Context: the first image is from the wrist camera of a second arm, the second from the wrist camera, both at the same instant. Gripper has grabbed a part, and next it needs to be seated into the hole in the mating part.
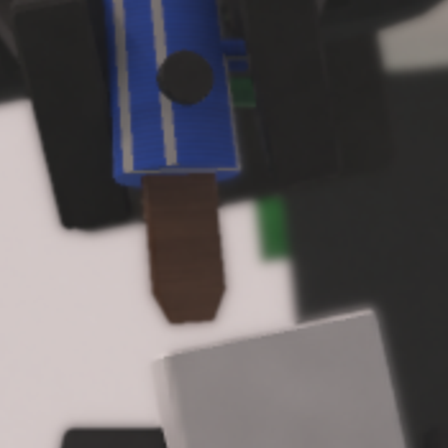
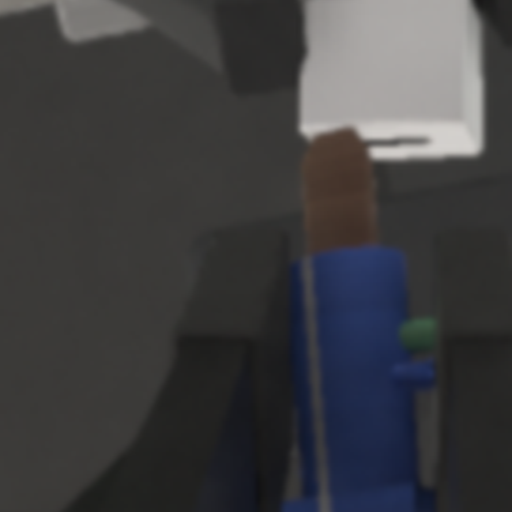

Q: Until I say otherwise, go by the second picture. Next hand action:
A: Swing the part's rear end 5° left and 5° farther from the camera, pivoting on its tip. Turn it 11° clockwise, as seen from its rear end. Shift the part 5.7 mm right and 9.9 mm farther from the camera. Then guide it straight in.

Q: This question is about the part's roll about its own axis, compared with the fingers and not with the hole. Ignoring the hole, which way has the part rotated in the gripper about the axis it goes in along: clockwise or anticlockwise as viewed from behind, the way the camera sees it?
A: anticlockwise

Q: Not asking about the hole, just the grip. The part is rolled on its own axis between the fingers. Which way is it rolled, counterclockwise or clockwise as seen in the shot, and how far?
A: Counterclockwise, 22°

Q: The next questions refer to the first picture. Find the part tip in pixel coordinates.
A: (192, 323)

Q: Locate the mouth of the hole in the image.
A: (258, 333)

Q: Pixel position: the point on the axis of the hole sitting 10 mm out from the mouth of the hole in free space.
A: (233, 209)

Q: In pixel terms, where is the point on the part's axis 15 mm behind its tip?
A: (176, 156)

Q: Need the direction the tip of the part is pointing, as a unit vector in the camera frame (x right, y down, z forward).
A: [0.12, 0.94, -0.32]

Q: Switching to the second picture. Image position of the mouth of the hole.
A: (392, 142)

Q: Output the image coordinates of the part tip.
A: (334, 131)

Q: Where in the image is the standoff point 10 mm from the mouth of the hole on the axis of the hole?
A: (392, 238)

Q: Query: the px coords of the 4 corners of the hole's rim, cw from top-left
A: (356, 141), (426, 137), (429, 143), (360, 146)

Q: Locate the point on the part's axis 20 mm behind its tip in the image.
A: (349, 336)

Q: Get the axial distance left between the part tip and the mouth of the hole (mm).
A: 2.2

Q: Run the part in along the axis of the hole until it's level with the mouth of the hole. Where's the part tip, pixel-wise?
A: (334, 109)

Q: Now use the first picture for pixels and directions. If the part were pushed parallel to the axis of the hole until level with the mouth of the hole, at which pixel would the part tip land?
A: (197, 349)

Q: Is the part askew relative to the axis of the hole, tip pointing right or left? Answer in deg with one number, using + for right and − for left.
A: -5
